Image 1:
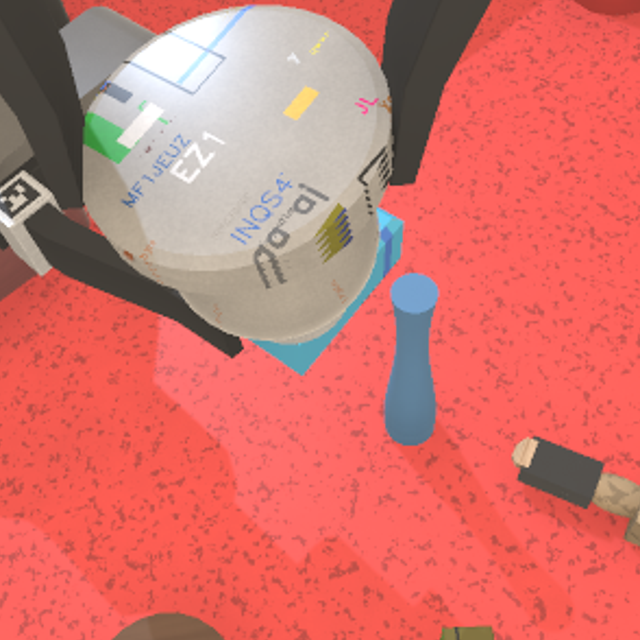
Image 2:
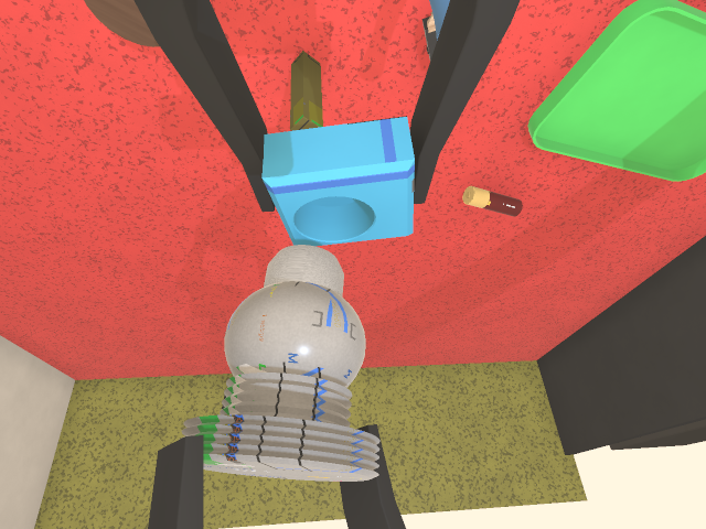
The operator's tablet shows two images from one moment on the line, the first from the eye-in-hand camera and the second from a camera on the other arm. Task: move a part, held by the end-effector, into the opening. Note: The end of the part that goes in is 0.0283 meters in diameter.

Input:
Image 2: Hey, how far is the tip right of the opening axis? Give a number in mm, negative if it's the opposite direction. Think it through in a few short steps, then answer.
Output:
Tip at (307, 261), opening at (334, 221)
Gap along the axis ≈ 7.6 mm
Pushed straight in, it lands at (307, 244)
Its miss has a component of 28.0 px left
Scale that way ≈ 2.72 px/mm
Offset = 28.0 / 2.72 = 10.3 mm
Answer: -10.3
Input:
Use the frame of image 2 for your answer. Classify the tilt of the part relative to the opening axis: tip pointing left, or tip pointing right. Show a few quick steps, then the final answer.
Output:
Tip at (307, 261)
50 mm back along its center line: (288, 398)
If it were straight, that would be at (309, 399)
The difference has a component of 20.7 px left
At about 3.18 px/mm, that's 20.7 / 3.18 = 6.5 mm
Its back end leans asin(6.5 / 50) = 7° that way, so its tip points right
Answer: right
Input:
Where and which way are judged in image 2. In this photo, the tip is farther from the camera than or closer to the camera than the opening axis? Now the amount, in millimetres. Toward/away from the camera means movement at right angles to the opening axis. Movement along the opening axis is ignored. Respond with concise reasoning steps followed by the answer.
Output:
Image 2: tip at (307, 261), opening at (334, 221)
Image 1: tip at (296, 299), opening at (286, 255)
Let g be the gap along the axis, d the offset away from image 2's camera, and s the offset to the right in image 2
s ≈ -10.3 mm
In image 2 it looks 14.5 mm out along the axis: 0.84 g + 0.55 d + 0.02 s = 14.5
In image 1 it looks -11.3 mm out along the axis: 0.55 g - 0.67 d + 0.51 s = -11.3
Solving: g = 7.5 mm, d = 15.2 mm
Answer: farther, 15.2 mm
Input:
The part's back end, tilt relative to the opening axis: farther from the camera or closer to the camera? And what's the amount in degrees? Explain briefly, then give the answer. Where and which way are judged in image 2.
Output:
If it were straight, the part would be seen about 62° from end-on
It's seen about 60° from end-on
Its back end leans 62 - 60 = 2° closer to the camera, so its tip points farther from the camera
Answer: closer, 2°
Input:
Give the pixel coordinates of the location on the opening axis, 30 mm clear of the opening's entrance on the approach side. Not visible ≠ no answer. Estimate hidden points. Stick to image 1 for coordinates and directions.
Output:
(278, 186)
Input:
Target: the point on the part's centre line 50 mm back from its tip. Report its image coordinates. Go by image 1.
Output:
(251, 188)
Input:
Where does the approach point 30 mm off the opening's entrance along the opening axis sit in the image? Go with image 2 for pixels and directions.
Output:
(338, 299)
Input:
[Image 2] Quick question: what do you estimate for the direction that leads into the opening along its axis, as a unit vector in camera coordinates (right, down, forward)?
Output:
[-0.07, -0.87, 0.48]
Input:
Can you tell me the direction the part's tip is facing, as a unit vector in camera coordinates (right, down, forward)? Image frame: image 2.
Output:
[0.06, -0.85, 0.53]
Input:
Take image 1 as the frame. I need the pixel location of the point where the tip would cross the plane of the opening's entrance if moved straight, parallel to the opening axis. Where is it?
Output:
(298, 314)
